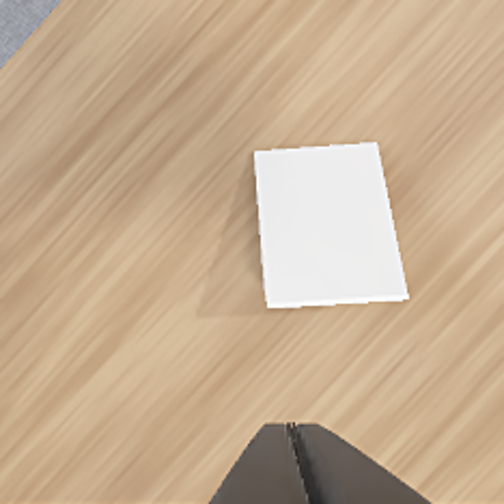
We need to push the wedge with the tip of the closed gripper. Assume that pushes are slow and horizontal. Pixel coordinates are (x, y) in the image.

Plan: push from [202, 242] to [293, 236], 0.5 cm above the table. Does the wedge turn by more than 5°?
No.
